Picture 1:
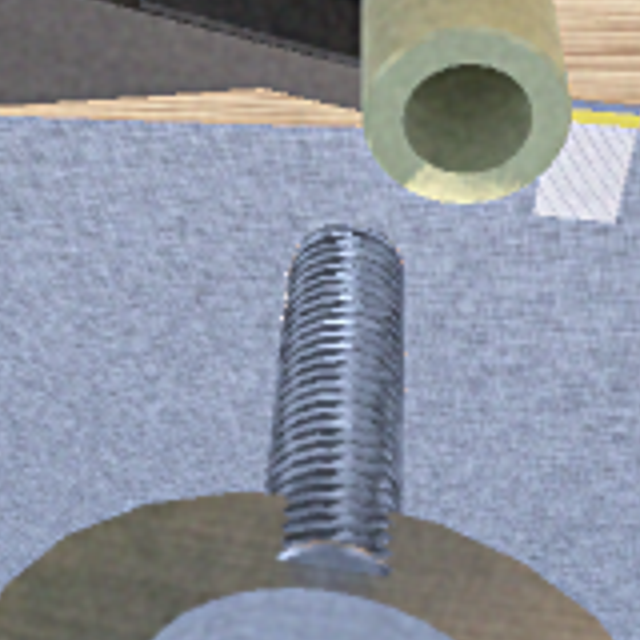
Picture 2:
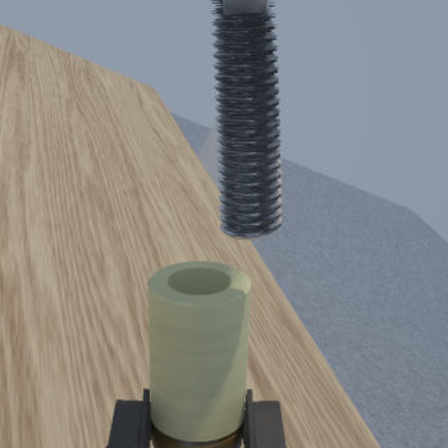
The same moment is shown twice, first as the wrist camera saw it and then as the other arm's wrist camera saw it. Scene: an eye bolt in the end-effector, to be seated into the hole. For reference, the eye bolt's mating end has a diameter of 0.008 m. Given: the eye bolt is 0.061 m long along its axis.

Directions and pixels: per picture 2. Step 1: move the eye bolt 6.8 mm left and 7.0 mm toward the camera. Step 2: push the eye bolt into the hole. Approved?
No. That move goes the wrong way. Tilt the eye bolt's back end 3° right, pivoting on its tip. Shift the eye bolt 6.8 mm left and 7.0 mm away from the camera. Then push it straight in.
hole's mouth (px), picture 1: [467, 119]
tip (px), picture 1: [347, 270]
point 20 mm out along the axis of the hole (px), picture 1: [481, 291]
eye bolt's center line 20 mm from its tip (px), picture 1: [335, 456]
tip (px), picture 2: [251, 228]
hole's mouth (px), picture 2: [199, 280]
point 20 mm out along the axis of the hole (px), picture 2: [199, 144]
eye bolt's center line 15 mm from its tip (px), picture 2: [247, 112]
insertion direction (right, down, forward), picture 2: [0.01, 0.99, 0.16]
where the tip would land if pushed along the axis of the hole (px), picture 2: [248, 304]
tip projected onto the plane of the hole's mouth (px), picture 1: [348, 180]
